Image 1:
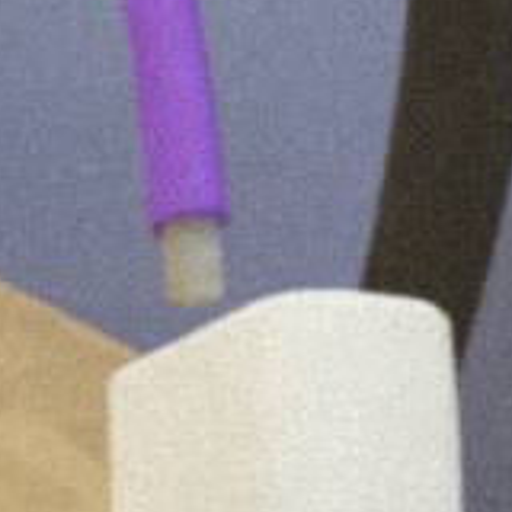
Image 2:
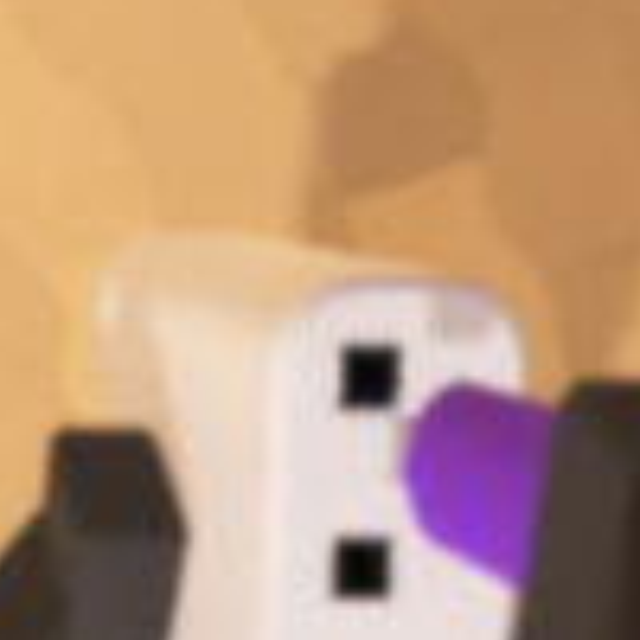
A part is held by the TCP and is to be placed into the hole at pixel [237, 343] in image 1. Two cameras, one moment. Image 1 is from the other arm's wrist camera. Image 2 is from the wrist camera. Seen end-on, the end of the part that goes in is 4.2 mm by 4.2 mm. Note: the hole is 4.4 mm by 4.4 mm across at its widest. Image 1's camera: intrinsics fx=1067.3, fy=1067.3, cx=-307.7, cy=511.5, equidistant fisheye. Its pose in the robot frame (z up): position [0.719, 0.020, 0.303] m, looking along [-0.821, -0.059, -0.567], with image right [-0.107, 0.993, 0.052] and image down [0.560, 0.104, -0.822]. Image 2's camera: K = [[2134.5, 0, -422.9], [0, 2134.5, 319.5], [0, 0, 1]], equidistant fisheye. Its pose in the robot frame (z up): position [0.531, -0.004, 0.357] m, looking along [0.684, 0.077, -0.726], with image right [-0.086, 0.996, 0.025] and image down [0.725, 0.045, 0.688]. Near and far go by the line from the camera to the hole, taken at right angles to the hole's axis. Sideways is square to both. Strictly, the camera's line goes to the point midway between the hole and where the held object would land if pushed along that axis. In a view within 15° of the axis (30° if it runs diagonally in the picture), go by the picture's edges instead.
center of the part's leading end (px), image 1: (196, 299)
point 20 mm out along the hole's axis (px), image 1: (216, 138)
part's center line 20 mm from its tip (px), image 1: (177, 115)
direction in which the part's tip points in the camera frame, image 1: [-0.01, 1.00, -0.06]
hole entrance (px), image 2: (362, 568)
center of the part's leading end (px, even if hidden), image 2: (415, 447)
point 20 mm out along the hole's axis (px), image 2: (469, 634)
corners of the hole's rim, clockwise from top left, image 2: (334, 537), (393, 536), (389, 598), (330, 600)
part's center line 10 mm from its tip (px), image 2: (472, 471)
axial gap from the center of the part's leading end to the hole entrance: 6.6 mm
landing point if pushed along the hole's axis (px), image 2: (381, 433)
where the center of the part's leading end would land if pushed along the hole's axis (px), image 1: (200, 364)

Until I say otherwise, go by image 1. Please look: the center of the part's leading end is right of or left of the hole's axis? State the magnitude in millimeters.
left, 3.7 mm

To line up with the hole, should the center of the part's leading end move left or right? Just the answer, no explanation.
right

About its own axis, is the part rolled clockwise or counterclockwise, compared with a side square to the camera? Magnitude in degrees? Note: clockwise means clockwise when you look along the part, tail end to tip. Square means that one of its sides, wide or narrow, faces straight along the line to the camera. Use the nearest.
Can't tell exactly from this view: somewhere between 19° counterclockwise and 56° counterclockwise. A closer look or another angle would help.

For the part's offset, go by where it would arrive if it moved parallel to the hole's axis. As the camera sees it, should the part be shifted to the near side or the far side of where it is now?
the near side

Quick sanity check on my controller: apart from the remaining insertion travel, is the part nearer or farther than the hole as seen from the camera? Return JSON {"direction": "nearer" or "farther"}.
{"direction": "farther"}
